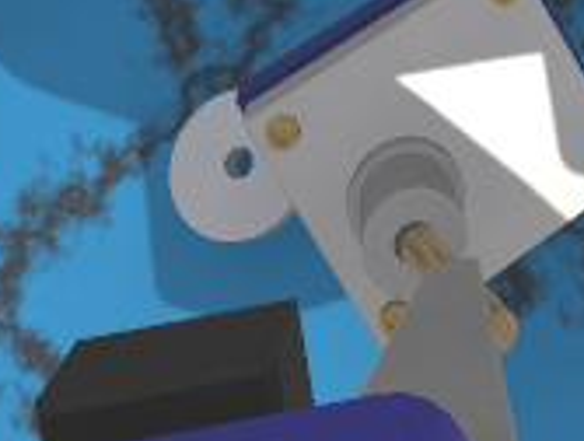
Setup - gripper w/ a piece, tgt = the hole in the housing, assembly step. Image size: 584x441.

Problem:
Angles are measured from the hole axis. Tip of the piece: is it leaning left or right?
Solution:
Left.

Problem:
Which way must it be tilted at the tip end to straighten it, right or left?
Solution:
right

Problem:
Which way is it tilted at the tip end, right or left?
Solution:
left
